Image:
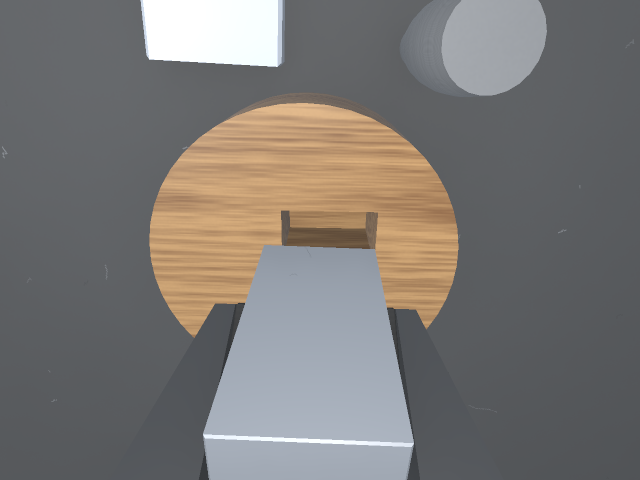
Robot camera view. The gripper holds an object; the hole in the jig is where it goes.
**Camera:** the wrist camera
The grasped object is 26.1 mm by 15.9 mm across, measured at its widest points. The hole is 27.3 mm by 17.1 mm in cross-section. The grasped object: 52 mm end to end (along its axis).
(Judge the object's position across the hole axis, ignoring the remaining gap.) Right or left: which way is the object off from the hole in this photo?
It's off to the left.
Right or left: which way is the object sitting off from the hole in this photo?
left
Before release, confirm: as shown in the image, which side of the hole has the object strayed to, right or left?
Left
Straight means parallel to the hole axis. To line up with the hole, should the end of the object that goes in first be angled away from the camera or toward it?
away
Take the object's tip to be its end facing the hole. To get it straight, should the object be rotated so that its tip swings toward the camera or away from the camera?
Away from the camera
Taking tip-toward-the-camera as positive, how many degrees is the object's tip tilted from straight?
2.2 degrees
